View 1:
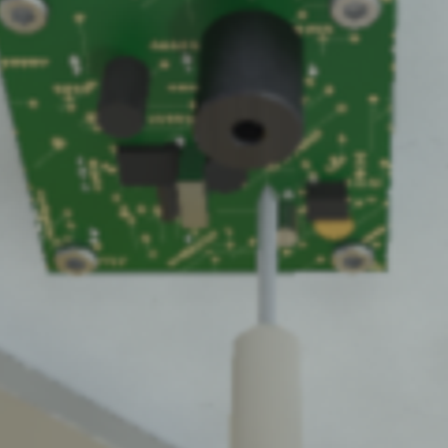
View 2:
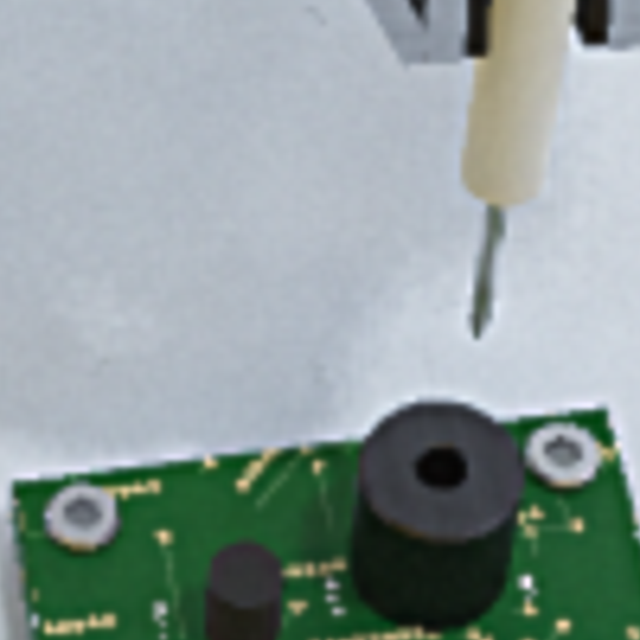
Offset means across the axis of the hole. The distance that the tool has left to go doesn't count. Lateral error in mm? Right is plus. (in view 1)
3 mm
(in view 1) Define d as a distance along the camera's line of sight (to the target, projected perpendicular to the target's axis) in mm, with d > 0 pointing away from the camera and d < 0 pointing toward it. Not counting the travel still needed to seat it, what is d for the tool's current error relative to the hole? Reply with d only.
-4
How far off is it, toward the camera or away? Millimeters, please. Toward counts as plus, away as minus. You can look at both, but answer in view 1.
+4 mm
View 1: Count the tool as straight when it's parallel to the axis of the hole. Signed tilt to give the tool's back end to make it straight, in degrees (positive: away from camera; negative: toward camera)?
+2°
